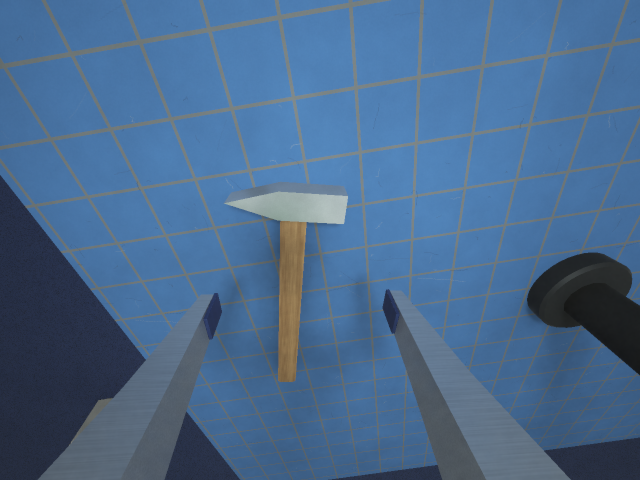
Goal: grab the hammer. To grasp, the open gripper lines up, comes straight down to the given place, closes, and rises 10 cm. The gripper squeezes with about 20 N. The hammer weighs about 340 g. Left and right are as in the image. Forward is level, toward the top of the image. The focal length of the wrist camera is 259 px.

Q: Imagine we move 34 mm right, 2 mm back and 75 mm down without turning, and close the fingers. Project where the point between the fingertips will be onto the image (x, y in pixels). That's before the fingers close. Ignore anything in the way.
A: [343, 239]

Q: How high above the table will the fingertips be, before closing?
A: 11 mm

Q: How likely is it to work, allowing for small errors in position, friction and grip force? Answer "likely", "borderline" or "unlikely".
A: unlikely

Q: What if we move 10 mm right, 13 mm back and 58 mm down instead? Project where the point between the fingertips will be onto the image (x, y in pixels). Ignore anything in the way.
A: [316, 261]

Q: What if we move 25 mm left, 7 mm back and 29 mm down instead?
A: [268, 280]

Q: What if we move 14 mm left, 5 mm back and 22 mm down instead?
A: [283, 283]

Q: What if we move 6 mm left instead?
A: [292, 300]

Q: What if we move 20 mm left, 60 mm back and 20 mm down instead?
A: [280, 340]

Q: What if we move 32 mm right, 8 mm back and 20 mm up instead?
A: [362, 334]

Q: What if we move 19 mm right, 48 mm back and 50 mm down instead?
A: [327, 299]

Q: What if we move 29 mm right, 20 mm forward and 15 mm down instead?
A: [350, 257]
